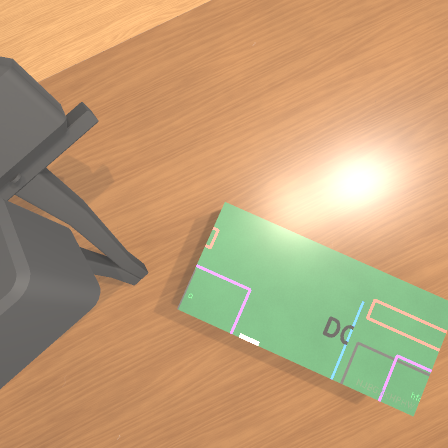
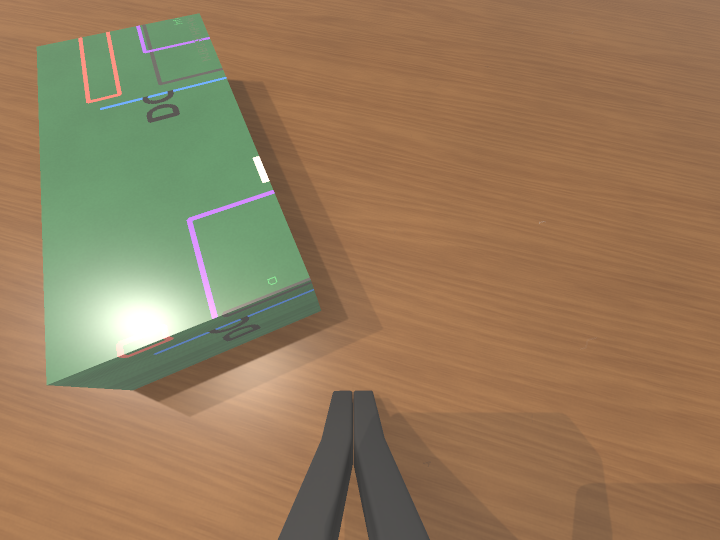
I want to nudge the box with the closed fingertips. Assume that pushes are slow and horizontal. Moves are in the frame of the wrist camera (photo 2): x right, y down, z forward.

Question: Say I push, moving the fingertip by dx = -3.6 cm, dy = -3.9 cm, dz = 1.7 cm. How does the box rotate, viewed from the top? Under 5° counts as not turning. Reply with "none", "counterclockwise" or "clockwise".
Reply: none

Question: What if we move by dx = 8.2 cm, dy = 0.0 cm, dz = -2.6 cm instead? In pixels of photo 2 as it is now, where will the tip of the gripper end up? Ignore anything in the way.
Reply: (665, 449)
